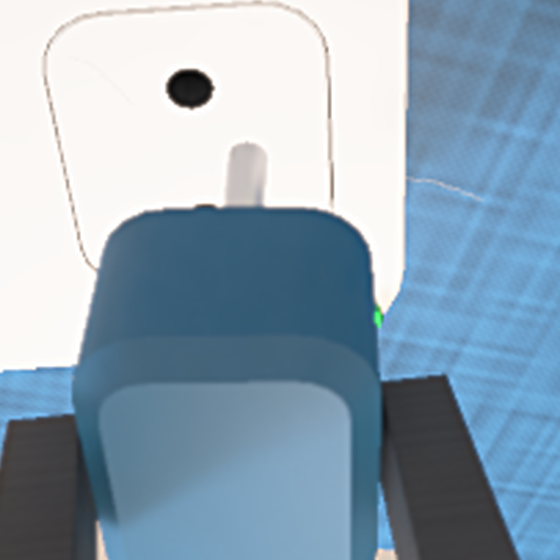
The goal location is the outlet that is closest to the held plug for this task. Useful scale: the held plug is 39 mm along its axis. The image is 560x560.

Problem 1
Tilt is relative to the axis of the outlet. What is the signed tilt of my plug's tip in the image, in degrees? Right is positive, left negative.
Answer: 5°
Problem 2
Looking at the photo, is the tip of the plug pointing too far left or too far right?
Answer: It's pointing too far right.
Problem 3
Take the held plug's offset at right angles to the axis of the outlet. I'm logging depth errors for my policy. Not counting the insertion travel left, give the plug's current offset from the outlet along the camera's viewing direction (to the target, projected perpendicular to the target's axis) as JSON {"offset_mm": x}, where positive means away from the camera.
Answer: {"offset_mm": 1.0}
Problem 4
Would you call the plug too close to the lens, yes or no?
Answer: No
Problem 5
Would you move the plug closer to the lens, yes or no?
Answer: Yes
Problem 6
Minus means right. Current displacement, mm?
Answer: -6.0 mm
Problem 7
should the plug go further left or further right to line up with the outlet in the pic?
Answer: further left
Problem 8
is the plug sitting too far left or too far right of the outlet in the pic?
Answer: too far right
